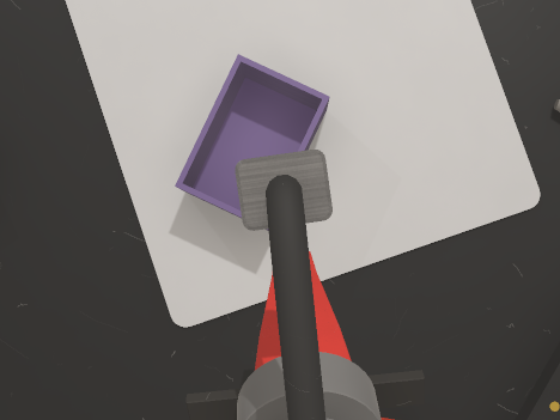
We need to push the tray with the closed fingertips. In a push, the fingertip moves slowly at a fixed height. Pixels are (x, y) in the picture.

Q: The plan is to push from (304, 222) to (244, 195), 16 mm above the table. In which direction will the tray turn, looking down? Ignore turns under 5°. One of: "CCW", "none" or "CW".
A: CW
